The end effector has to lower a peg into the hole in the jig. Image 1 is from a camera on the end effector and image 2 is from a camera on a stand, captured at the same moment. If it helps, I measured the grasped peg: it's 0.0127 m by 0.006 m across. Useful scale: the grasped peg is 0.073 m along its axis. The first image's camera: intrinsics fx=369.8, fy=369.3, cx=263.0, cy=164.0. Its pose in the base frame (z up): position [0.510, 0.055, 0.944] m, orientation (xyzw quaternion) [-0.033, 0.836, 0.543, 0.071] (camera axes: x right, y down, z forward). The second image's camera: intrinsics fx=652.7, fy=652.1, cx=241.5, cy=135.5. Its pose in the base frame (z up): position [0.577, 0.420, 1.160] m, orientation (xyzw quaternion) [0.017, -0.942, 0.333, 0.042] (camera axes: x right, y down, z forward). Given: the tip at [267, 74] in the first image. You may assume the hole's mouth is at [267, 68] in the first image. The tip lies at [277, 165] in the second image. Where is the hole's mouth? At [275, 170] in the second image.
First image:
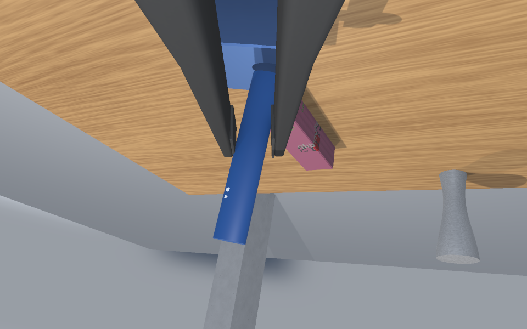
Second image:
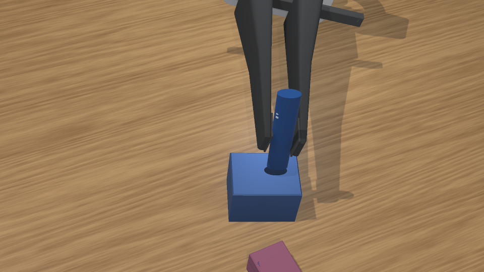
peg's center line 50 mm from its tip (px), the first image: [242, 183]
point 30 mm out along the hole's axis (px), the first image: [256, 127]
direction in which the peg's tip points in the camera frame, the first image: [0.20, -0.93, 0.31]
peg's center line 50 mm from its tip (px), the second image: [285, 119]
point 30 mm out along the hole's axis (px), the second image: [282, 139]
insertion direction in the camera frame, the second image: [-0.09, 0.63, 0.78]
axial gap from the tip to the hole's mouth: 3.9 mm
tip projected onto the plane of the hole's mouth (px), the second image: [276, 169]
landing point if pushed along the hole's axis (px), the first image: [268, 67]
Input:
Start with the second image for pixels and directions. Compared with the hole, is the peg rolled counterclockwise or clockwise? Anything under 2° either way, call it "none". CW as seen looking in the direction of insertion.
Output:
clockwise
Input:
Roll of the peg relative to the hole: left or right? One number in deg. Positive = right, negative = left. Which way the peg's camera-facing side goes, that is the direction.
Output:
-4
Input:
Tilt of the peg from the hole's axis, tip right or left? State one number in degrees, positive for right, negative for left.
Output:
+2
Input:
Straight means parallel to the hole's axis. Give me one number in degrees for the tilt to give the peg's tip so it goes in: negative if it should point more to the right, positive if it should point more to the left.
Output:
+2°
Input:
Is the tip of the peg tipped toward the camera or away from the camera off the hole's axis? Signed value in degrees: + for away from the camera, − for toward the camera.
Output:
+6
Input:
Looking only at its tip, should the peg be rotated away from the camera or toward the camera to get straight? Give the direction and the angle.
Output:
Toward the camera, 6°
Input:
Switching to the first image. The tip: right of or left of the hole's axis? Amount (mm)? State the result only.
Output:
right, 0.4 mm
